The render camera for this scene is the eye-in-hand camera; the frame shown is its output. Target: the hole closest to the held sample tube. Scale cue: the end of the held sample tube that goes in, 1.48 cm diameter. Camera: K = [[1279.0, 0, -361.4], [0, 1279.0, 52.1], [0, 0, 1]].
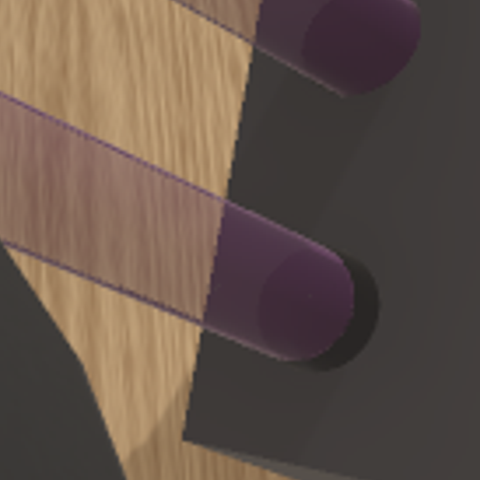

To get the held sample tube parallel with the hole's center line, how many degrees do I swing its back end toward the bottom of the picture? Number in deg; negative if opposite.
0

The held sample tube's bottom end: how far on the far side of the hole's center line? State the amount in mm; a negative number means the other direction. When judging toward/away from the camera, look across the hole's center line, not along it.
0.2

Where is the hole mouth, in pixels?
[316, 308]

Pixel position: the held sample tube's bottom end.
[300, 302]

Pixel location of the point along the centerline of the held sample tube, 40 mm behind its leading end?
[73, 201]

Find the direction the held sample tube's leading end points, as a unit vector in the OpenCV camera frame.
[0.84, 0.36, 0.42]

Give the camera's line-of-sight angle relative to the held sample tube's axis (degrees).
37 degrees

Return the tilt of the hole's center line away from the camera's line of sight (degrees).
36 degrees

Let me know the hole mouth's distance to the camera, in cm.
18.1 cm

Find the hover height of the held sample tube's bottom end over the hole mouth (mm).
2.7 mm

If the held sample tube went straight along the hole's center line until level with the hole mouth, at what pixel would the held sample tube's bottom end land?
[314, 308]
